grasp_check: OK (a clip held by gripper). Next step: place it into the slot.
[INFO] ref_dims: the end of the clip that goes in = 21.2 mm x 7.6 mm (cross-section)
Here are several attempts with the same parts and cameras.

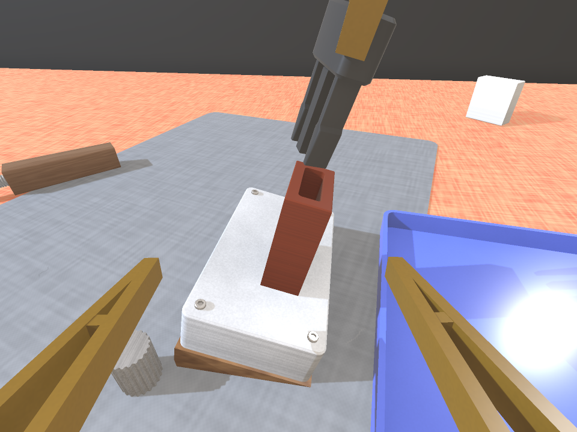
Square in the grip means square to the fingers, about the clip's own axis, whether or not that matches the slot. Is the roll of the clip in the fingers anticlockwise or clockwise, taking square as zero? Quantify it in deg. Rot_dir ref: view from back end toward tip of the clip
anticlockwise, 22°

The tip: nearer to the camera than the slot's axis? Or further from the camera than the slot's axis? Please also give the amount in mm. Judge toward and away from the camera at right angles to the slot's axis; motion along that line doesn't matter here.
nearer, 1.6 mm

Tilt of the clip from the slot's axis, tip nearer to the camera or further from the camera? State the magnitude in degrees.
nearer, 1°

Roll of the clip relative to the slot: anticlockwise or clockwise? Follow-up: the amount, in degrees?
anticlockwise, 22°

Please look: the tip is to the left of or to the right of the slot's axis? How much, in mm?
left, 4.9 mm

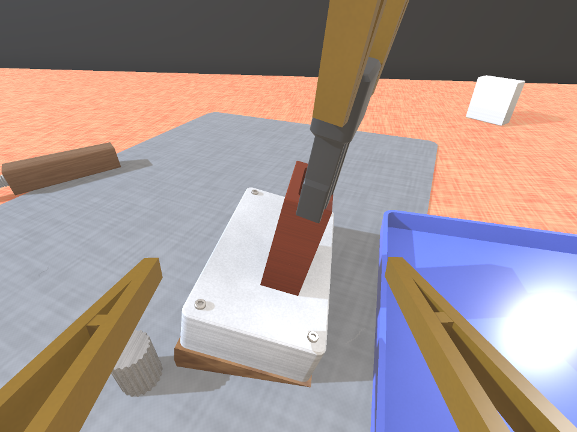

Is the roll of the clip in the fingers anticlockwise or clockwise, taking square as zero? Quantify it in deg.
anticlockwise, 4°

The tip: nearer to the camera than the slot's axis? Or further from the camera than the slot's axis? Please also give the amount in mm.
nearer, 13.4 mm

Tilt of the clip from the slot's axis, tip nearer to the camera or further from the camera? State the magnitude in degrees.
further, 3°

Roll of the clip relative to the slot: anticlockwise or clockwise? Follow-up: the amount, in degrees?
clockwise, 11°

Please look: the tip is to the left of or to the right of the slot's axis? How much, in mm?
right, 3.2 mm

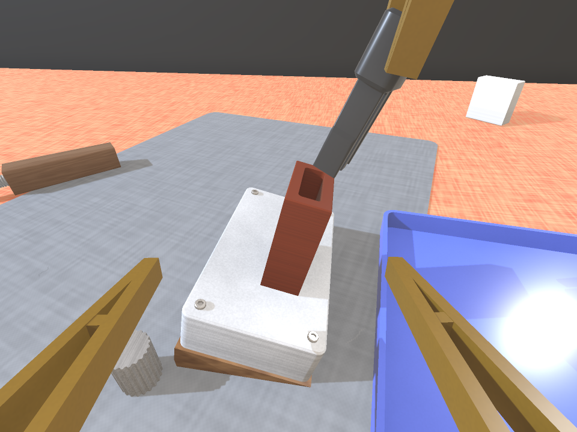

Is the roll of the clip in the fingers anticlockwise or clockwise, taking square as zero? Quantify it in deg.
clockwise, 18°

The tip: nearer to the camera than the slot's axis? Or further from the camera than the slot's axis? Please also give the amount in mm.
nearer, 5.2 mm

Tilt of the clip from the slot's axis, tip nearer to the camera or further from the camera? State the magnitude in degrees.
nearer, 3°

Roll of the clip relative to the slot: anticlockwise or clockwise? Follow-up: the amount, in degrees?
clockwise, 18°

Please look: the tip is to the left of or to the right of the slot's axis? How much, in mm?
right, 4.2 mm

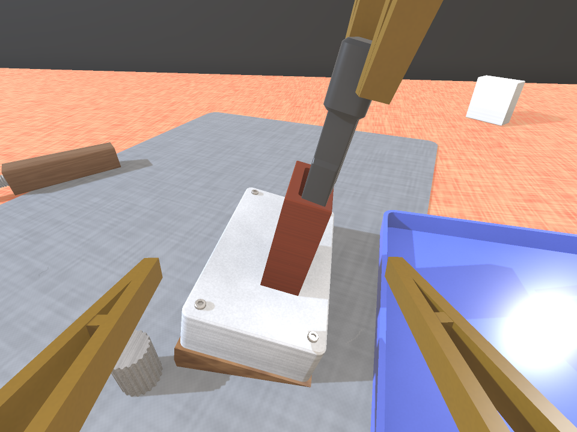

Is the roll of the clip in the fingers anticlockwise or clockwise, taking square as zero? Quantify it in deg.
clockwise, 18°

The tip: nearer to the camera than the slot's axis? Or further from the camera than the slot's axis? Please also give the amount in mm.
nearer, 11.7 mm

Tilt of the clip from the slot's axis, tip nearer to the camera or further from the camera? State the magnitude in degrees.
nearer, 2°

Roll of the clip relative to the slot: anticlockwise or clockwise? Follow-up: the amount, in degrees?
clockwise, 9°

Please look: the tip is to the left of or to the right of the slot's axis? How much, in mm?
right, 3.0 mm

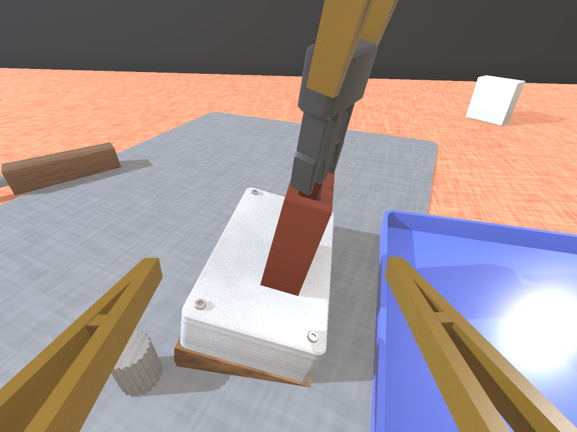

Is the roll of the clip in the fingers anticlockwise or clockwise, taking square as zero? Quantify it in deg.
clockwise, 9°

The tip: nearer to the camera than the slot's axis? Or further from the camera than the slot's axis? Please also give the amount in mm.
nearer, 2.7 mm

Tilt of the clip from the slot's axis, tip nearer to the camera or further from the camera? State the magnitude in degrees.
further, 6°

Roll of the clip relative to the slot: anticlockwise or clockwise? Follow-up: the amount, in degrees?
clockwise, 23°

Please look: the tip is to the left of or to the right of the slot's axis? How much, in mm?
left, 0.3 mm

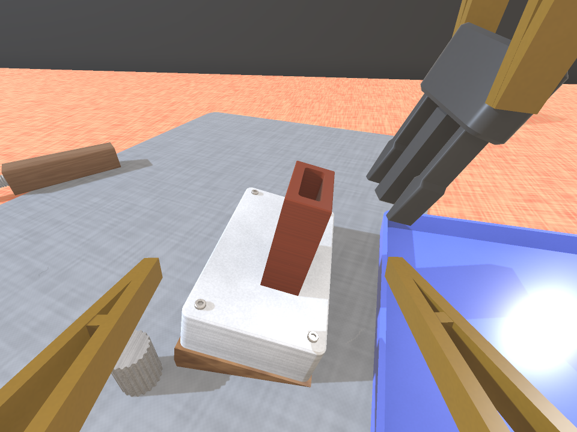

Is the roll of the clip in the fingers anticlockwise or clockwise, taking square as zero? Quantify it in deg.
anticlockwise, 19°

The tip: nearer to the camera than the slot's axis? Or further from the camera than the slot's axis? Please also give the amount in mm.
nearer, 16.9 mm

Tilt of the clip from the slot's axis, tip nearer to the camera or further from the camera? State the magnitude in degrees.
0°

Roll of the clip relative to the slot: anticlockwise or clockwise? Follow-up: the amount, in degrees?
anticlockwise, 18°

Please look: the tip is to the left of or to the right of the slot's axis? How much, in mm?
right, 23.4 mm

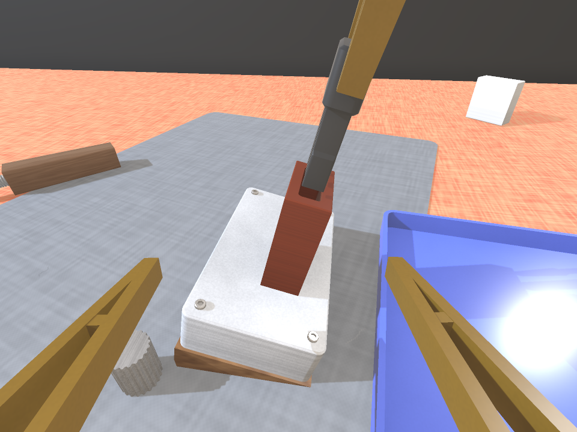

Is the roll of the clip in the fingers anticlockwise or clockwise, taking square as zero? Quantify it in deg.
0°

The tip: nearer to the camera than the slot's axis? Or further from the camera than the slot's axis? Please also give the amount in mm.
0.0 mm

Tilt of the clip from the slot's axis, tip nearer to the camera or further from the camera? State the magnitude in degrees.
0°

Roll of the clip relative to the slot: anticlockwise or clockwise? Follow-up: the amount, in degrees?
0°

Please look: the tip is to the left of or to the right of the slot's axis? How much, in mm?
0.0 mm

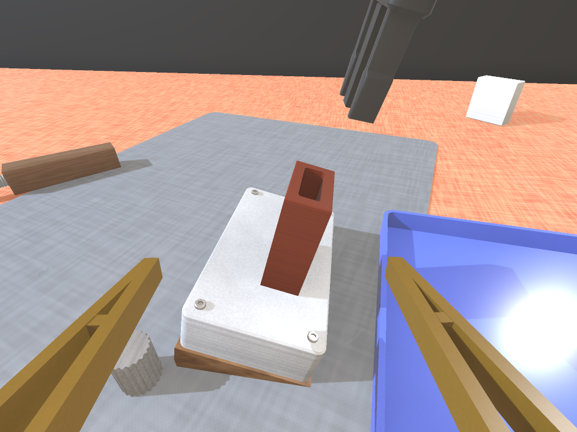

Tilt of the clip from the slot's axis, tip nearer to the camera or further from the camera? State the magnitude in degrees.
further, 5°

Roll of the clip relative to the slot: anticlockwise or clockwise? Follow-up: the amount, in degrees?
anticlockwise, 11°

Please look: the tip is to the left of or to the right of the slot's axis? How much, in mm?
right, 5.0 mm
